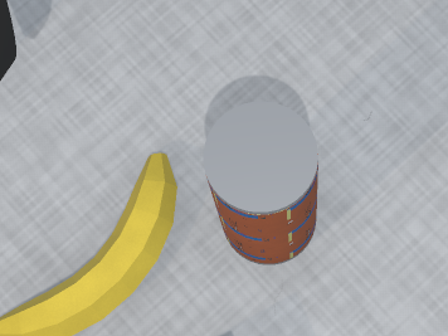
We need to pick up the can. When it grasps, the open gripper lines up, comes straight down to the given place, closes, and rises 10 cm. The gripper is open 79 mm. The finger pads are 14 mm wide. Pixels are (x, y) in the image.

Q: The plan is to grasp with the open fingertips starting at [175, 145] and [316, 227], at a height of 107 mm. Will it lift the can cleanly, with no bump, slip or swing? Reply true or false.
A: true
